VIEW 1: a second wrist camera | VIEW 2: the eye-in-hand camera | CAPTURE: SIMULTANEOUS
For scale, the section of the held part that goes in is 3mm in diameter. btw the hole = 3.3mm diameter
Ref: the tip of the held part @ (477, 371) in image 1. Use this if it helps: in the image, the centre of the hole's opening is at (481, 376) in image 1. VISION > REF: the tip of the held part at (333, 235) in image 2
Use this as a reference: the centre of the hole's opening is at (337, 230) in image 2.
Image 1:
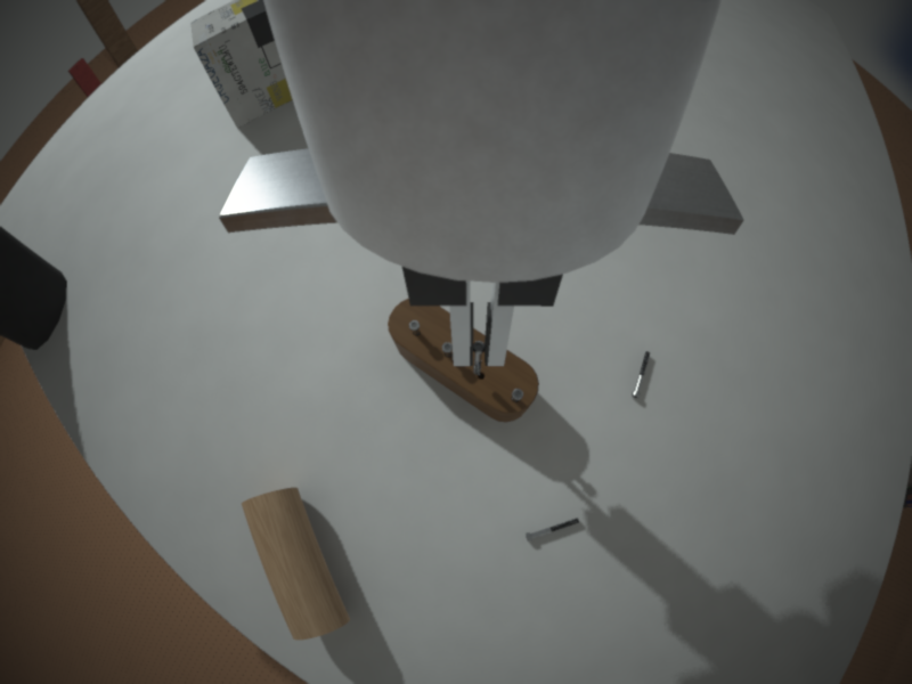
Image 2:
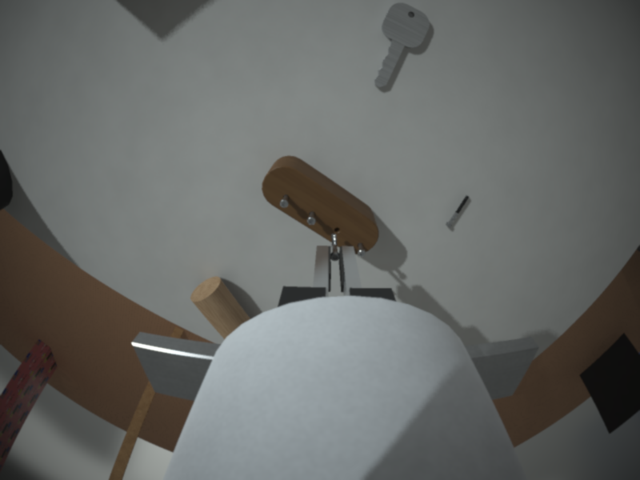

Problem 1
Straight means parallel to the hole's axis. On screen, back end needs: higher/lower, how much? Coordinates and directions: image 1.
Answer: Lower, 5.5°

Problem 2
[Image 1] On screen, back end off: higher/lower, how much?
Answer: Higher, 5.5°

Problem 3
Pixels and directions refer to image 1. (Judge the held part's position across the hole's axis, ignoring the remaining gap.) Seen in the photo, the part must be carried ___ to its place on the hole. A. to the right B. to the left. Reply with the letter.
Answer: A

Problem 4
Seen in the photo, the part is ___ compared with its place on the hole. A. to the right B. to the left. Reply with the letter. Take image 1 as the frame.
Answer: B
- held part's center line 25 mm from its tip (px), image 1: (478, 347)
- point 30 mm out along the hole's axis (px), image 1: (483, 355)
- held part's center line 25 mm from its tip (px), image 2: (335, 256)
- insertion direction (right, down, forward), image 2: [0.03, -0.50, 0.87]
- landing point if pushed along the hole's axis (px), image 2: (333, 230)
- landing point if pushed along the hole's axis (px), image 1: (476, 375)

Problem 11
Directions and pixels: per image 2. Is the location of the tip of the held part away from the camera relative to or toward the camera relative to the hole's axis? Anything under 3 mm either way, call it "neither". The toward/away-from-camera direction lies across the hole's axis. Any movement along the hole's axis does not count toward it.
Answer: neither

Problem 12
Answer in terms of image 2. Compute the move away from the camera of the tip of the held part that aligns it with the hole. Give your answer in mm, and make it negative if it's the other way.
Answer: 0

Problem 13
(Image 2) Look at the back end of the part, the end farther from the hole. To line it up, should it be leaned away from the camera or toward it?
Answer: Away
